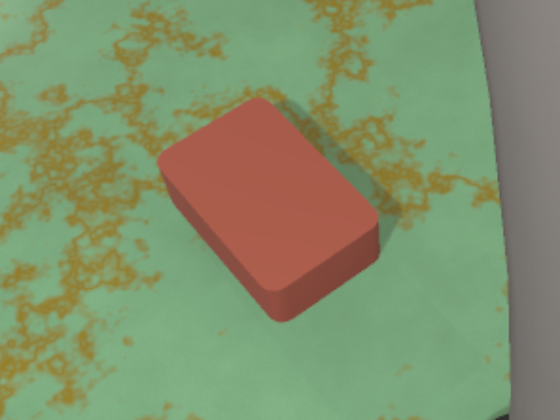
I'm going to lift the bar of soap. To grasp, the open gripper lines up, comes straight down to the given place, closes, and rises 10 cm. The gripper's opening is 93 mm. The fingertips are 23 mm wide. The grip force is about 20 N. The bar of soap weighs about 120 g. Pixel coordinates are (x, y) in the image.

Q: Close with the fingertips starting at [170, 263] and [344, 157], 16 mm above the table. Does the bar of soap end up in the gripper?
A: Yes
